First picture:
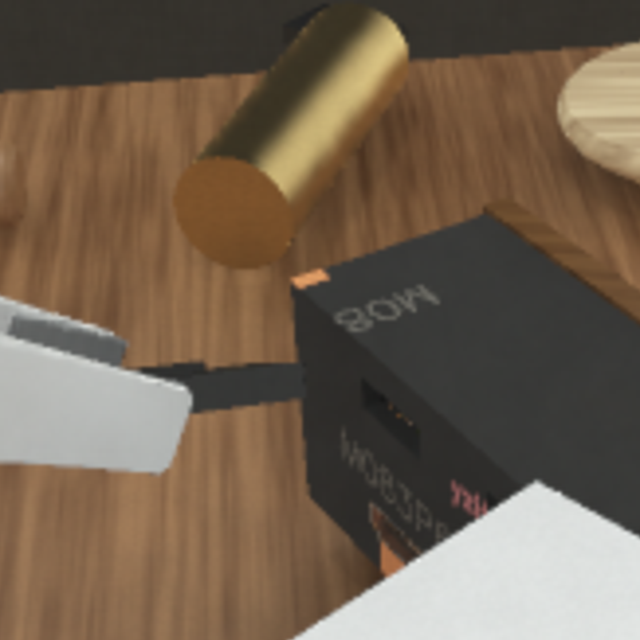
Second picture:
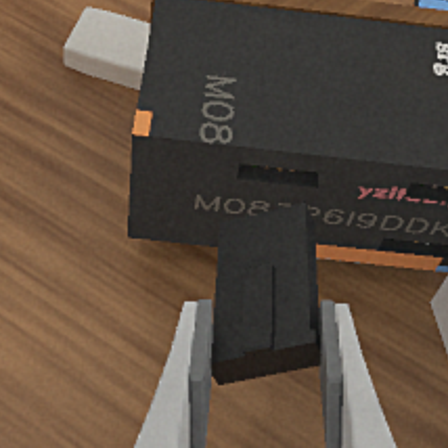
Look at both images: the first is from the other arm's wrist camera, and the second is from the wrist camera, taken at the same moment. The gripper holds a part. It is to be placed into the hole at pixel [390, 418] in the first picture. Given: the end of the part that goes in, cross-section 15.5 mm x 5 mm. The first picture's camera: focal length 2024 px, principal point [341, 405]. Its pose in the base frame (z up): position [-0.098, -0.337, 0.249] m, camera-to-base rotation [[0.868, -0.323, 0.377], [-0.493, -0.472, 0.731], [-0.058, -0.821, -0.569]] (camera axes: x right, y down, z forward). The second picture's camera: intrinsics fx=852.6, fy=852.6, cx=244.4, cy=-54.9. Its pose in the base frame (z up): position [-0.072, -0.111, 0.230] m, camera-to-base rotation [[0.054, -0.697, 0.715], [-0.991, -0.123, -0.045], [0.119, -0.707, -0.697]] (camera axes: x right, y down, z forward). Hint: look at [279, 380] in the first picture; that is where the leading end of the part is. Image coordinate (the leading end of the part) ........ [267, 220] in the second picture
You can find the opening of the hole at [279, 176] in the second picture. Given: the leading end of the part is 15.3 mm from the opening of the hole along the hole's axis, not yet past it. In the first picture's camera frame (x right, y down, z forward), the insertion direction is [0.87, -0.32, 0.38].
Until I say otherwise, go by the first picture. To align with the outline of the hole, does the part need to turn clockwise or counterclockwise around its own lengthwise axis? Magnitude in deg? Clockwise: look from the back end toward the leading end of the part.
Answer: clockwise, 28°
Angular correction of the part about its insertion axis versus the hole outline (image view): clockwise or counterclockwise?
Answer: clockwise
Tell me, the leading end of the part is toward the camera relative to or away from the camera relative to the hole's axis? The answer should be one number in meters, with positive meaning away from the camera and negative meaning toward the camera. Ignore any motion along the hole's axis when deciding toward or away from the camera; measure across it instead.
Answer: -0.0038
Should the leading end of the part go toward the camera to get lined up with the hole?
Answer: no
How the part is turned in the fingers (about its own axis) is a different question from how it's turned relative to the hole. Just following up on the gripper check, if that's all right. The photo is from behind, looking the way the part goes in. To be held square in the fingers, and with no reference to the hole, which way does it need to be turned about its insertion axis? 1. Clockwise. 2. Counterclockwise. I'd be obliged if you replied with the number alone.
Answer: 1
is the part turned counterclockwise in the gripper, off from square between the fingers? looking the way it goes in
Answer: yes
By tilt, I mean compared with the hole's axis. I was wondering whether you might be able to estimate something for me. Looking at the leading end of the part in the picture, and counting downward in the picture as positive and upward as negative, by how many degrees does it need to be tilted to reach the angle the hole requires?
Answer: -11°
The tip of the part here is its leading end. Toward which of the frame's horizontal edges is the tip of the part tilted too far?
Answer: Toward the bottom edge
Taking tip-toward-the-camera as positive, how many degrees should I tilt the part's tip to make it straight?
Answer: 8 degrees
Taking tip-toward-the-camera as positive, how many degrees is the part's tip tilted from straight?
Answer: -8 degrees
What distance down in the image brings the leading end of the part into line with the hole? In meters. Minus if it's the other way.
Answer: 0.0104
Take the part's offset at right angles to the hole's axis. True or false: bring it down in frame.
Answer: True
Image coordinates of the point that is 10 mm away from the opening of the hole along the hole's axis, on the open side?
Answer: [329, 441]
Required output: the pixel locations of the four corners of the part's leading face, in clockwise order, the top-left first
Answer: [251, 363], [304, 361], [308, 398], [255, 398]
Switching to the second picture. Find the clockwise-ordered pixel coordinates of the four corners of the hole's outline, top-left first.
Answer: [239, 163], [323, 173], [317, 188], [236, 179]
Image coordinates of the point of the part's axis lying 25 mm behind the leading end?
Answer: [265, 354]
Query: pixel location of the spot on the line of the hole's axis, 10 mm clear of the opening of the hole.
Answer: [278, 223]
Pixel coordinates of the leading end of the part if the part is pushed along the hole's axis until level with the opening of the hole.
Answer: [269, 144]
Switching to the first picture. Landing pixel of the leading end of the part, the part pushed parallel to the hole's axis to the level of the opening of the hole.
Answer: [375, 345]
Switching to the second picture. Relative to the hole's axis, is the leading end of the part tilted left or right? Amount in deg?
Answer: left, 1°
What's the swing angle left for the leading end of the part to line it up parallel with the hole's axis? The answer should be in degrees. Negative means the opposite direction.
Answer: -1
